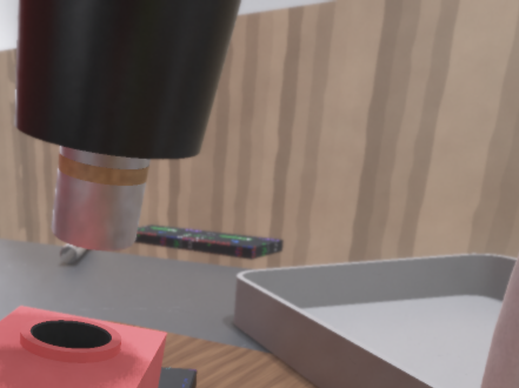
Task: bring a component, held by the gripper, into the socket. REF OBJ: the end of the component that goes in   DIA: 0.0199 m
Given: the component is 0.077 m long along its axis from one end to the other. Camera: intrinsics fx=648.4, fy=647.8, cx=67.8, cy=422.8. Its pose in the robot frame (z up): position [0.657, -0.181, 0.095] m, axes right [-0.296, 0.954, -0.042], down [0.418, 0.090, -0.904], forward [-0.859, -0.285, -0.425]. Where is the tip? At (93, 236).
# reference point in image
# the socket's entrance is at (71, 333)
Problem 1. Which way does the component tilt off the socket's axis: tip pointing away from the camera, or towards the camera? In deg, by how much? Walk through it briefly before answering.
If it were straight, the component would be seen about 79° from end-on
It's seen about 73° from end-on
Its tail end leans 79 - 73 = 6° towards the camera, so its tip points away from the camera
Final answer: Away, 6°
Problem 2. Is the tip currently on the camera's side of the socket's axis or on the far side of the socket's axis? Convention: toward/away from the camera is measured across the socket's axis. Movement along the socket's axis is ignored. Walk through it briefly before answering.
Tip at (93, 236), socket at (71, 333)
Gap along the axis ≈ 26.6 mm
Pushed straight in, it lands at (82, 343)
Its miss has a component of 8.4 px towards the camera
Scale that way ≈ 1.33 px/mm
Offset = 8.4 / 1.33 = 6.3 mm
Final answer: Camera's side
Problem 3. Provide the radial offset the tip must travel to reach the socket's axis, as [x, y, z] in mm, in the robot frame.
[-5.3, -4.5, 0.6]
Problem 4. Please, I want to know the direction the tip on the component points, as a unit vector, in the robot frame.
[-0.09, -0.20, -0.98]
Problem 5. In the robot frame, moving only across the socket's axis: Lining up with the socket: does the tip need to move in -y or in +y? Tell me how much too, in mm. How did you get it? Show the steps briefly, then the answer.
Move right ≈ -3.0 mm, along [-0.25, 0.96, -0.13]
Move away from the camera ≈ 6.3 mm, along [-0.97, -0.25, 0.03]
y: -3.0 × 0.96 + 6.3 × -0.25 = -4.5 mm
Final answer: -y, 4.5 mm
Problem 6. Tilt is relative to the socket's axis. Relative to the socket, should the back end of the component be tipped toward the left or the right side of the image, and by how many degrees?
Toward the left side, 2 degrees
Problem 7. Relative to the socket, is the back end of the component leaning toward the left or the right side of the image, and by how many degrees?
Toward the right side, 2 degrees
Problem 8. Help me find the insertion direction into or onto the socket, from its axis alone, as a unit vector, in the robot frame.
[0.00, -0.14, -0.99]
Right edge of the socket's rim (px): (110, 337)
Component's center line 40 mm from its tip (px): (121, 40)
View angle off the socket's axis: 70°
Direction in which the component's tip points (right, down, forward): [-0.12, 0.82, 0.55]
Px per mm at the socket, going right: 3.8
